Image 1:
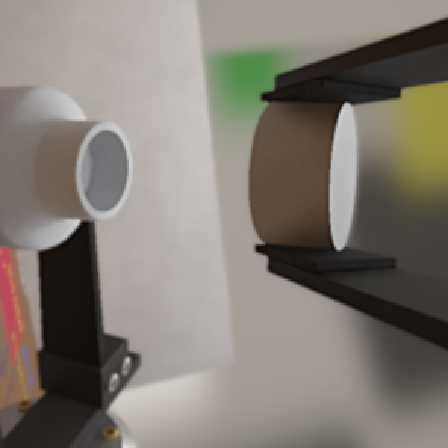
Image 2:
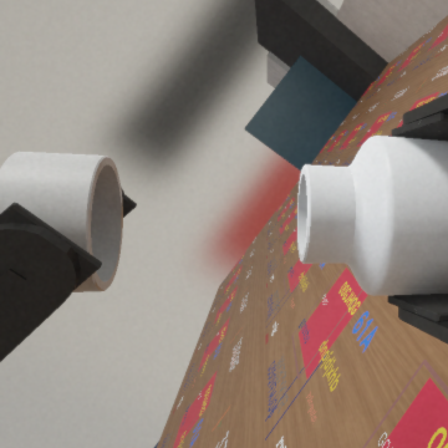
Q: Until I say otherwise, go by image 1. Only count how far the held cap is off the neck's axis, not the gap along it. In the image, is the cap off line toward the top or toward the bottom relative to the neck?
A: Toward the top

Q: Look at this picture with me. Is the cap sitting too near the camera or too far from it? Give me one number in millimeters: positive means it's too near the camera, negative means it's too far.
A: +3.5 mm

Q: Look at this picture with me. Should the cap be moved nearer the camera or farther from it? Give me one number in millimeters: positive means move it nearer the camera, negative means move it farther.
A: -3.5 mm

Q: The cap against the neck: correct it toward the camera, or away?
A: away
